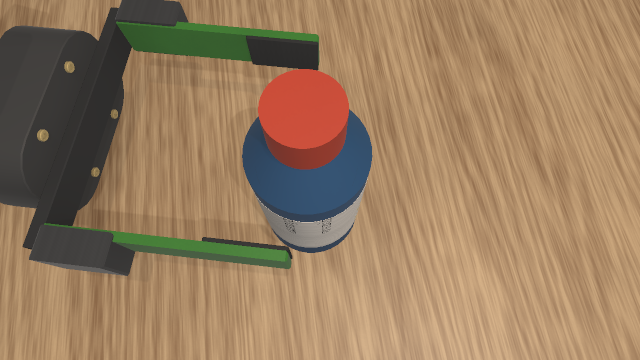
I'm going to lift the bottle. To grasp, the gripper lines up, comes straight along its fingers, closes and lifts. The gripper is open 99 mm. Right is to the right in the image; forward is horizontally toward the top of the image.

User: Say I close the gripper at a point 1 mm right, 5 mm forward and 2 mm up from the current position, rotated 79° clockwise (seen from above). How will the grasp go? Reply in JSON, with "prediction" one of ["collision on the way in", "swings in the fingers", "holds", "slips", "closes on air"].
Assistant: {"prediction": "slips"}
